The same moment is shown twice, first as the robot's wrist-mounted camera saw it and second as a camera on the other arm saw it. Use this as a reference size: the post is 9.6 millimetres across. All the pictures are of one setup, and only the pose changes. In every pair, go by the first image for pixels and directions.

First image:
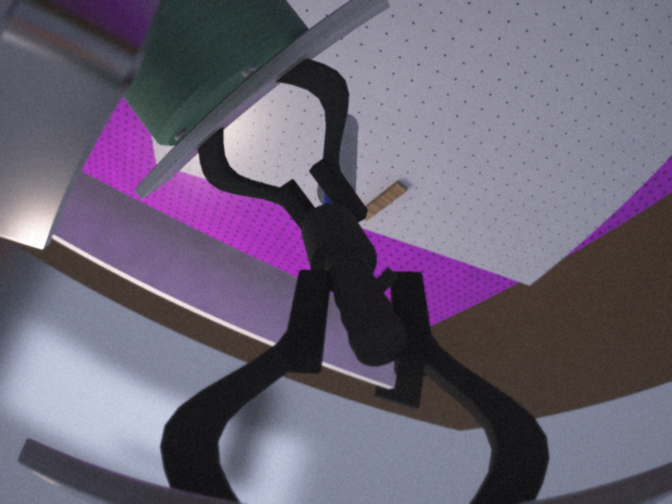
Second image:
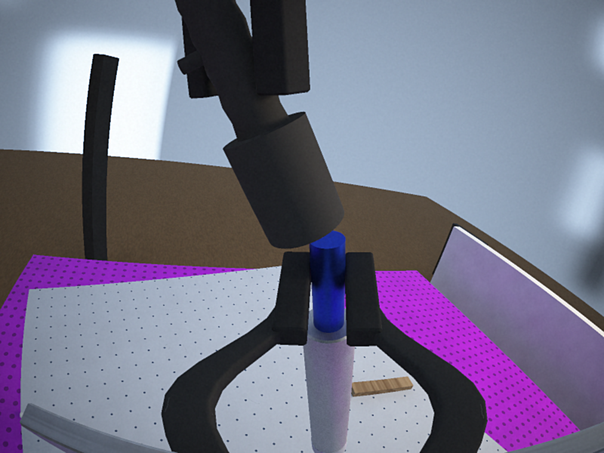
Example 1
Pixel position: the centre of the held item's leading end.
(329, 229)

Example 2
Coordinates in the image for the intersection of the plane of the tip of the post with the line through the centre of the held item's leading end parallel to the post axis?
(330, 217)

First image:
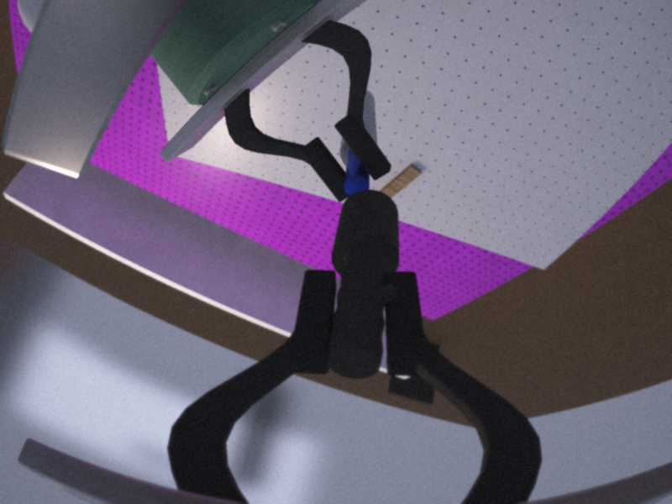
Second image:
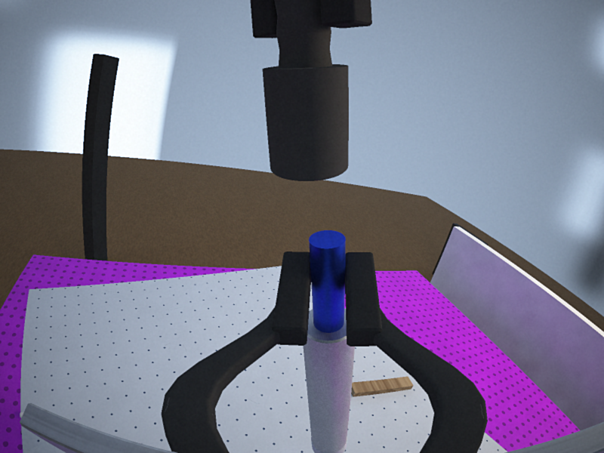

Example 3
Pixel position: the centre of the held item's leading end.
(369, 214)

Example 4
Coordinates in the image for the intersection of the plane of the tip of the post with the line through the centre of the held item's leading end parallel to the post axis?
(369, 187)

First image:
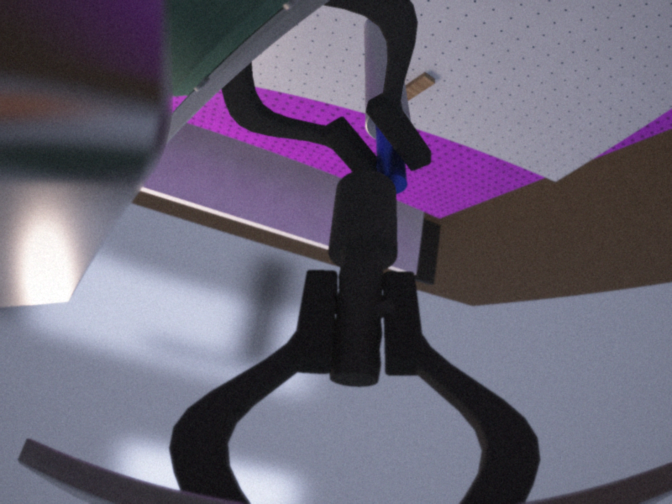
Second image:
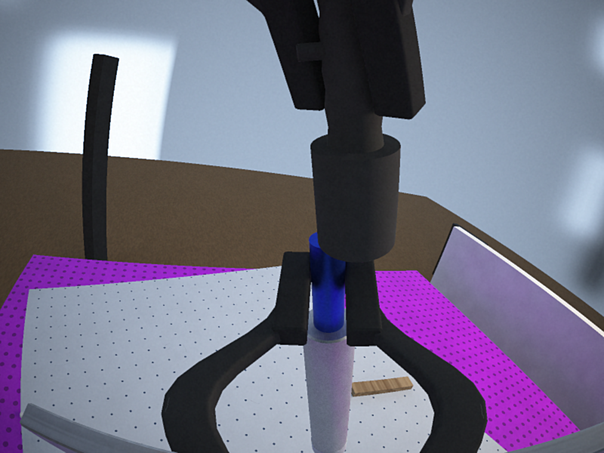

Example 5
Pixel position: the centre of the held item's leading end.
(366, 192)

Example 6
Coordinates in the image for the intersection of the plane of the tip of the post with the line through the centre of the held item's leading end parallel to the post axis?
(366, 186)
